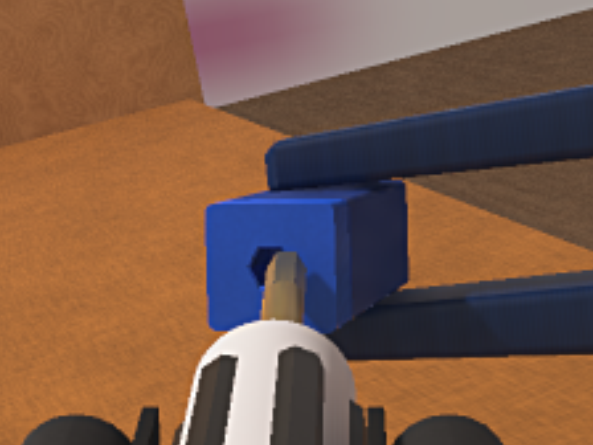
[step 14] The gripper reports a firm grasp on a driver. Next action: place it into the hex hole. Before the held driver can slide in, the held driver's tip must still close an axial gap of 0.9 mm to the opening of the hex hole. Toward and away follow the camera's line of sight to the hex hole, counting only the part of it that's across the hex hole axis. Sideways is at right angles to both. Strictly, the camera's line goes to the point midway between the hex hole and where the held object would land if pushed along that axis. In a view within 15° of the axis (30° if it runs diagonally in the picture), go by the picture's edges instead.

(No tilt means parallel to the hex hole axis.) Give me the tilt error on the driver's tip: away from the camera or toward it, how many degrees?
Away from the camera, 8°

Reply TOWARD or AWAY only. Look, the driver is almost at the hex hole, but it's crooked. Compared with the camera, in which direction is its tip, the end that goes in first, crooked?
AWAY

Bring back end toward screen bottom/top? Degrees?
Toward screen top, 19°

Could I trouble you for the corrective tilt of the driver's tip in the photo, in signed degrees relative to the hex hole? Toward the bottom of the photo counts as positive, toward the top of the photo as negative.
+19°

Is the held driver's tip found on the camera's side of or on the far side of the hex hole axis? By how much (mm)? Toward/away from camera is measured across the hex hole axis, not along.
camera's side, 2.3 mm
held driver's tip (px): (286, 267)
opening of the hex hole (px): (270, 268)
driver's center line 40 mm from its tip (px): (271, 428)
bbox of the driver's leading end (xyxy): [268, 251, 305, 283]
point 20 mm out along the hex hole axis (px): (212, 292)
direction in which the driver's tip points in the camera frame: [0.00, -0.26, 0.97]
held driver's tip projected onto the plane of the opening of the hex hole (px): (289, 266)
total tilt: 20°
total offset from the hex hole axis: 2.4 mm
